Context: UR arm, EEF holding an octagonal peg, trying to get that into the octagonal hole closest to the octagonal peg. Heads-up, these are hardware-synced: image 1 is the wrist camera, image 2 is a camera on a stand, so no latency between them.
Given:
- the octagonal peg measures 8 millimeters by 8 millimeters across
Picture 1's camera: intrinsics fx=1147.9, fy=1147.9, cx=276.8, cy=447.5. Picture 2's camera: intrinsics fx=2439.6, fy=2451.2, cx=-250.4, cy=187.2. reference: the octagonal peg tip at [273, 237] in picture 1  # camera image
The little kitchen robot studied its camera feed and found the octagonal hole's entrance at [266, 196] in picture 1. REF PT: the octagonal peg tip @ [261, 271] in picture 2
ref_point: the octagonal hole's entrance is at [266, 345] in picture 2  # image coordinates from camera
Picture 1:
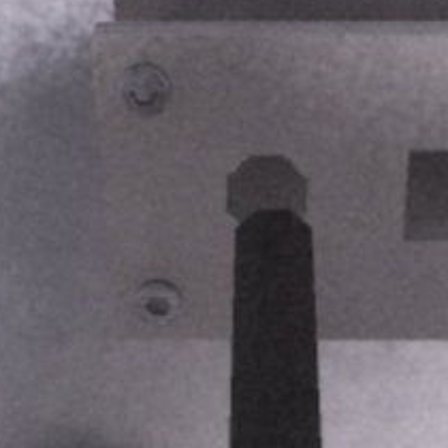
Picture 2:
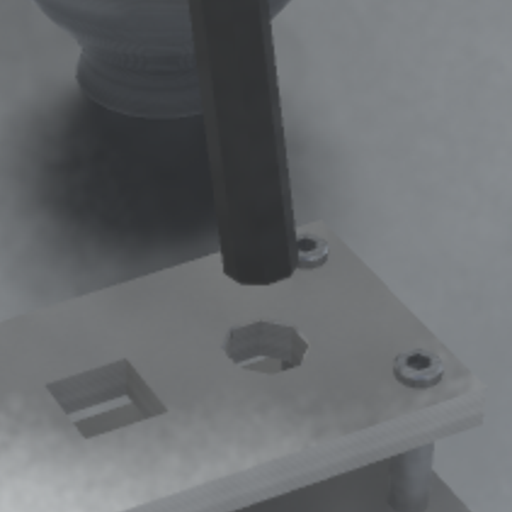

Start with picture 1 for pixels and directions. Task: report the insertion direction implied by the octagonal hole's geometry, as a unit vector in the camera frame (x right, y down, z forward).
[0.00, -0.56, 0.83]
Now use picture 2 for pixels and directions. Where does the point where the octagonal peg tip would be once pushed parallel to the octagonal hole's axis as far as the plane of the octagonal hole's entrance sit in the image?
[259, 347]
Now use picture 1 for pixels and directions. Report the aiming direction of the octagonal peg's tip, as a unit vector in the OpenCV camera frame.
[-0.01, -0.75, 0.66]
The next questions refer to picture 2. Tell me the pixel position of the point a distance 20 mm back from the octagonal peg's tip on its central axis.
[242, 111]
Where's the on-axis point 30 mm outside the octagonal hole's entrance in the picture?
[272, 136]
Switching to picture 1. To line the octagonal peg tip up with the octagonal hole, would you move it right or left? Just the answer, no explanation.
Left
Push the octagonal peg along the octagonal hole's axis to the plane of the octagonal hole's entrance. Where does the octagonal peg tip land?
[273, 197]
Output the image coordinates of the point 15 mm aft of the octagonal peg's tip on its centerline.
[274, 336]
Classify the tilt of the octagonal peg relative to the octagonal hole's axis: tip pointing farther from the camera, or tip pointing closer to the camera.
Closer
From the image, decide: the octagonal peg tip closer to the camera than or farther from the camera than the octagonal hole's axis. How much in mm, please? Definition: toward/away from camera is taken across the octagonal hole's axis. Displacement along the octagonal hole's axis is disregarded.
0.0 mm
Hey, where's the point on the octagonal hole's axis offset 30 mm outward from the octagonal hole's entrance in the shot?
[263, 321]
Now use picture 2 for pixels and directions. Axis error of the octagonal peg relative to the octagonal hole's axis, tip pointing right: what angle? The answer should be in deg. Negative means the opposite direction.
+8
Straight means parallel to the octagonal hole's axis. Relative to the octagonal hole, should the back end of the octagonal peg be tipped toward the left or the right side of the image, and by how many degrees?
Toward the right side, 8 degrees
